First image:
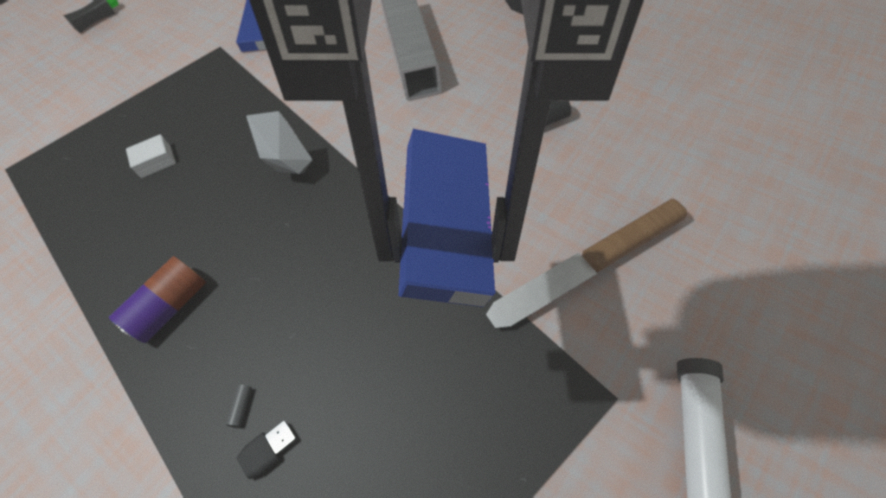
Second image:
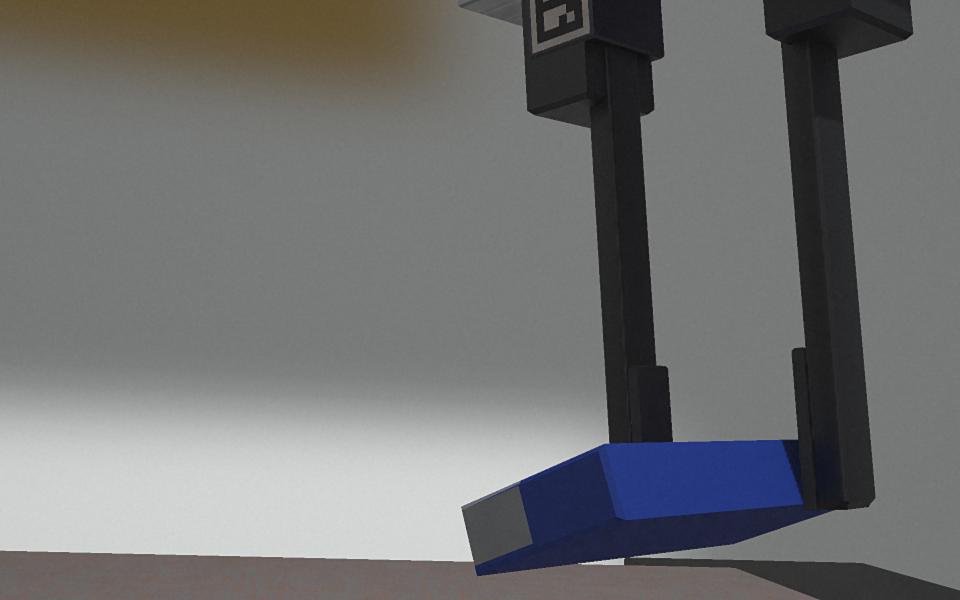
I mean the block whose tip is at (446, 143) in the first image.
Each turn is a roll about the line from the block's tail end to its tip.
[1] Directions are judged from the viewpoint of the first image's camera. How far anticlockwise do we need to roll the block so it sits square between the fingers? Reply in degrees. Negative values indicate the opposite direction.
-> 16
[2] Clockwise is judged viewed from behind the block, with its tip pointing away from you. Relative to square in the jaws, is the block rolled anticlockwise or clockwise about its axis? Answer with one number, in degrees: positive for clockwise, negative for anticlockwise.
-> 16
